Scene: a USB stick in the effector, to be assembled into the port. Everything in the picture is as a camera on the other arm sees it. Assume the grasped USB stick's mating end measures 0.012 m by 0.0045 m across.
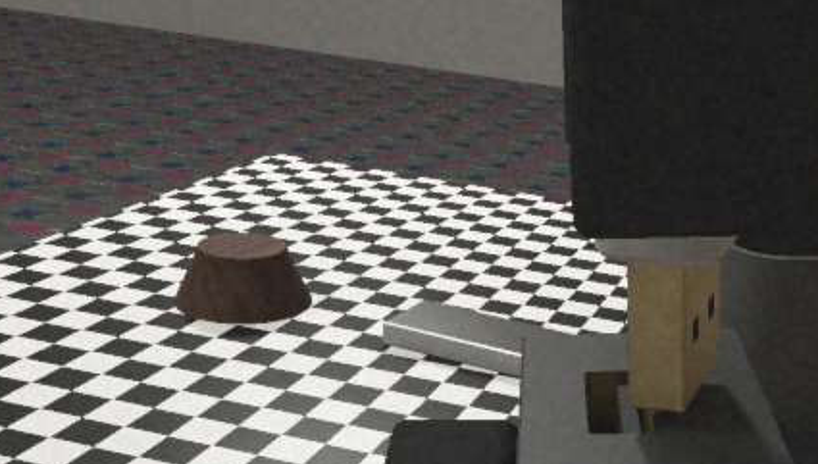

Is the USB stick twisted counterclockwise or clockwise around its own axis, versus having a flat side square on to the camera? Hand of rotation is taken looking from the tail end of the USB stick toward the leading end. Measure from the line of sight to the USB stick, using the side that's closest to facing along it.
Clockwise

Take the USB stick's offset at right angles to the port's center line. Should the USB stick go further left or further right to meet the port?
left

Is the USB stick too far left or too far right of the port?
right

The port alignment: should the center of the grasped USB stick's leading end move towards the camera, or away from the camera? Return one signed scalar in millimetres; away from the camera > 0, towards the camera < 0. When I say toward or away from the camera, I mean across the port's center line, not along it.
-0.4

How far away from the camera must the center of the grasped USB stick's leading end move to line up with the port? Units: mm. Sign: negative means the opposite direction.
-0.4

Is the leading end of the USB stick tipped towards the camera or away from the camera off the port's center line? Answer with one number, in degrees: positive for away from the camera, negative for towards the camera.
0

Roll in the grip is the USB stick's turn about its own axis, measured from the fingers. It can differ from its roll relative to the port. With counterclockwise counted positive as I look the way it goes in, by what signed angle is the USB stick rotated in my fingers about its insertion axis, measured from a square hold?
-20°

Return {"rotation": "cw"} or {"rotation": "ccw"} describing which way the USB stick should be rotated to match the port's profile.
{"rotation": "ccw"}
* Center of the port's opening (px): (617, 400)
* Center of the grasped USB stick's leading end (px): (675, 381)
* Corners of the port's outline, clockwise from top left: (583, 371), (642, 369), (655, 432), (588, 434)
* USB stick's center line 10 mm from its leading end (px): (676, 262)
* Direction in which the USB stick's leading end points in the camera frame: [0.01, 0.91, 0.41]
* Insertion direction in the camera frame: [0.01, 0.91, 0.41]
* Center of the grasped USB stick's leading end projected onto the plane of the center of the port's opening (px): (675, 398)
